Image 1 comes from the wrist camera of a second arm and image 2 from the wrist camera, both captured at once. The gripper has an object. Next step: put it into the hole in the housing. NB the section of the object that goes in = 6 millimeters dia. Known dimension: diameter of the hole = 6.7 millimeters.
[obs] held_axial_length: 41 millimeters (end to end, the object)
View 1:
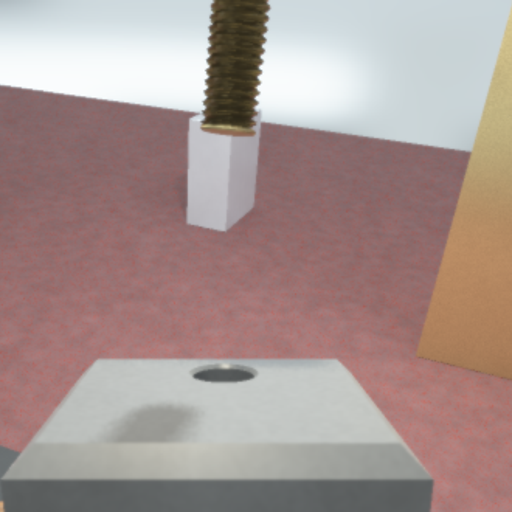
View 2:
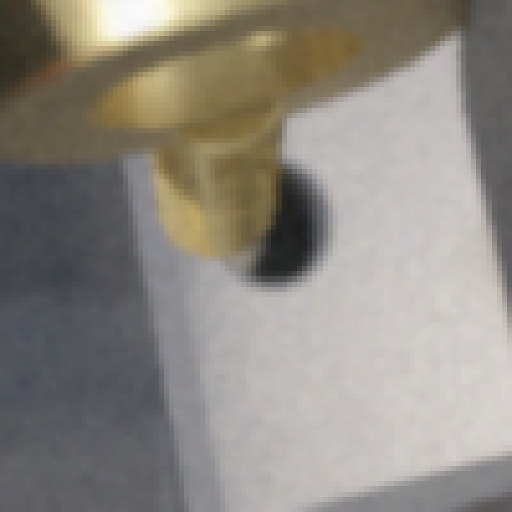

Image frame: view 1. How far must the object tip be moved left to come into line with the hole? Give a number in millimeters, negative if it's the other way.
0

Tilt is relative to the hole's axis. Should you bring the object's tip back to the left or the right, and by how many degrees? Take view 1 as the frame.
The right, 5.9°

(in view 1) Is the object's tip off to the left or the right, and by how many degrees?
The left, 5.9°

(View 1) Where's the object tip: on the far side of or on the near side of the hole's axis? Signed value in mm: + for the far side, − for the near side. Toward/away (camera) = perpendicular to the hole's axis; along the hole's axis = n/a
4

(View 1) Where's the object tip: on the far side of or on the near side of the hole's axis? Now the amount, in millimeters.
Far side, 4 mm
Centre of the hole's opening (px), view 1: (223, 372)
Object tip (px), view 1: (227, 132)
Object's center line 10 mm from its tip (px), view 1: (238, 25)
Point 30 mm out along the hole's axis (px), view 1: (224, 67)
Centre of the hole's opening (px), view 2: (273, 222)
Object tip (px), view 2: (216, 197)
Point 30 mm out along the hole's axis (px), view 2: (302, 175)
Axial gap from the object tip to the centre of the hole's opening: 25 mm
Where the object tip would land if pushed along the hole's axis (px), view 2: (207, 231)
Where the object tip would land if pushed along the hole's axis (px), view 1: (226, 363)

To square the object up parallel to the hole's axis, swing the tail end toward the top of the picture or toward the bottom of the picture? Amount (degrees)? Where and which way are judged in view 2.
Down, 5.8 deg

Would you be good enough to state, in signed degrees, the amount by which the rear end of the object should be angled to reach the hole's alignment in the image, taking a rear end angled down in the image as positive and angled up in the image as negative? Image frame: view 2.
+5.8°
